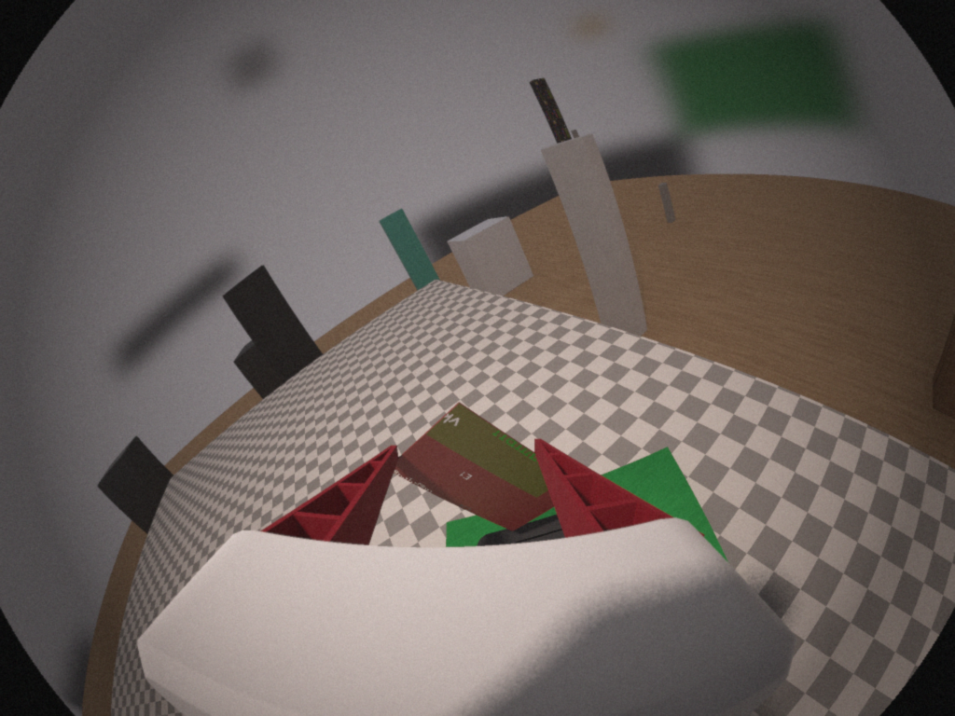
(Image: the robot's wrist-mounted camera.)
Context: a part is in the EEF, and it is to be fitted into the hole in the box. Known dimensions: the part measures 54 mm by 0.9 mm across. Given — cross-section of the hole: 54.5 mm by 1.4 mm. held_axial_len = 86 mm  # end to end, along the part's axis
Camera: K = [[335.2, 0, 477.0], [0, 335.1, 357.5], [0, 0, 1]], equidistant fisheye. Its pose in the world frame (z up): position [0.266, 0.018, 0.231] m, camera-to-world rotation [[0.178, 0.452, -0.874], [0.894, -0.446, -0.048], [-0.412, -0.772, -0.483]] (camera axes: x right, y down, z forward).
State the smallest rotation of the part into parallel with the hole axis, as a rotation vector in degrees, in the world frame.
[-23, 6, 0]

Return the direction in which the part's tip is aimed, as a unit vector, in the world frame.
[0.09, 0.39, -0.91]

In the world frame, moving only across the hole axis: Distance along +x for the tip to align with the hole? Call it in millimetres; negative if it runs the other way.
+2.8

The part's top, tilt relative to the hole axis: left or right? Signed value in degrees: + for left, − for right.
+22.4

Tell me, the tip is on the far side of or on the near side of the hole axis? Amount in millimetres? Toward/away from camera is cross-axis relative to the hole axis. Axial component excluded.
2.7 mm to the far side

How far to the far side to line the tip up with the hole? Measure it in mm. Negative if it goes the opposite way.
-2.7

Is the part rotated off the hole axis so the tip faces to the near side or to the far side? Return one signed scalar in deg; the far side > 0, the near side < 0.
-8.5

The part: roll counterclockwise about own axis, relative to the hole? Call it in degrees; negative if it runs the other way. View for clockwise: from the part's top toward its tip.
0.0
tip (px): (547,510)
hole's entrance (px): (557,530)
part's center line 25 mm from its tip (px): (516,494)
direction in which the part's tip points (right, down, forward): [0.75, 0.57, 0.34]
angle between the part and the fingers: 76.3°
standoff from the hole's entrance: 22.2 mm
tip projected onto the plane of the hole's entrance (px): (557,526)
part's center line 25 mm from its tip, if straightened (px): (534,487)
